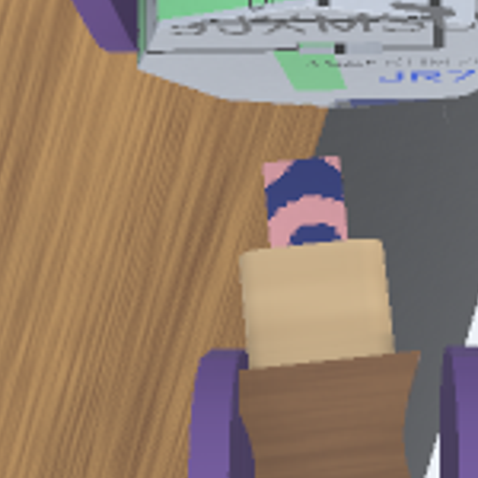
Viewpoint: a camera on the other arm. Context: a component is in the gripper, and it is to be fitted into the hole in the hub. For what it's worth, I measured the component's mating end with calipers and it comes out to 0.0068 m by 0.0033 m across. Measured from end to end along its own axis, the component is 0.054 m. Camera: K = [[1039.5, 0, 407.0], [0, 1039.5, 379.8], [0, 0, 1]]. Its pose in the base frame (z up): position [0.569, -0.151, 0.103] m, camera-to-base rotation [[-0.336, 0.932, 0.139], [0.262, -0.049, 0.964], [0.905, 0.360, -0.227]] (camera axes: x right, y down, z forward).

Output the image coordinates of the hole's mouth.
[339, 48]
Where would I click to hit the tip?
[302, 165]
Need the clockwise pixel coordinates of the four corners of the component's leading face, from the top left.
[262, 162], [338, 154], [340, 168], [267, 176]
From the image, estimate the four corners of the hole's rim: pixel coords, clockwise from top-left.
[294, 43], [381, 41], [383, 53], [300, 54]
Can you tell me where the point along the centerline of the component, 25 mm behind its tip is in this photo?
[330, 440]
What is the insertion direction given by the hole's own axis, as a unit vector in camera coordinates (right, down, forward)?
[-0.01, -1.00, -0.05]
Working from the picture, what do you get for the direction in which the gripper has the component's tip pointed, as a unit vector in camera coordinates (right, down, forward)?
[-0.11, -0.98, 0.16]
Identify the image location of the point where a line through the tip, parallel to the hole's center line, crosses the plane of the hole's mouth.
[301, 70]
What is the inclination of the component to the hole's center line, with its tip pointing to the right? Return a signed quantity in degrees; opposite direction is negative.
-5.0
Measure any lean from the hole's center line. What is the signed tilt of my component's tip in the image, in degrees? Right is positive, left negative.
-5.0°
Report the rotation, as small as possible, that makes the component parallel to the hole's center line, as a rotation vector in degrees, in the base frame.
[-3, 9, 9]
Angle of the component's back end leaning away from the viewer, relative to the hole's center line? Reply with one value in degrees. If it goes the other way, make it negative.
-12.3
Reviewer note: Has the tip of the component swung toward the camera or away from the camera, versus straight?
The tip has swung 12.3° away from the camera.
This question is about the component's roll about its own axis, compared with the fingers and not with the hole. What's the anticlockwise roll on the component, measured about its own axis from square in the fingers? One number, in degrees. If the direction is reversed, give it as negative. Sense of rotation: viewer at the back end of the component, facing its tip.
1.6
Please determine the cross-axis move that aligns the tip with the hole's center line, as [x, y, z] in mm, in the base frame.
[-2.0, -5.9, 5.3]
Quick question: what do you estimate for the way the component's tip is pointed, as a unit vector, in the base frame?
[-0.85, 0.17, -0.49]
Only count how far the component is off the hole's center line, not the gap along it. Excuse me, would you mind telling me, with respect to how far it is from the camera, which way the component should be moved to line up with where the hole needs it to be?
Nearer the camera
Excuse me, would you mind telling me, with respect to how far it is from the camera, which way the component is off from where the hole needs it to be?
Too far from the camera
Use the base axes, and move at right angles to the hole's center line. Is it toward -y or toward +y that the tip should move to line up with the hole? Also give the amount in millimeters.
-y, 6 mm
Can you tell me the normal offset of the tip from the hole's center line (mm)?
8 mm
